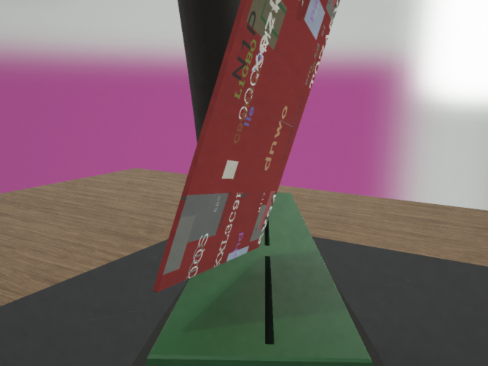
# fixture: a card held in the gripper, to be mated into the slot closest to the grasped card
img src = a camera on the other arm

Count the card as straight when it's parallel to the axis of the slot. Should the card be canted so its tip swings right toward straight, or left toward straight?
Right

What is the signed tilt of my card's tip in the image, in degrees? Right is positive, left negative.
-17°

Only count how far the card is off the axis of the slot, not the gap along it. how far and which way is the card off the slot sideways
11 mm left

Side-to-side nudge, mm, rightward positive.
11 mm

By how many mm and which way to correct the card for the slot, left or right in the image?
11 mm right
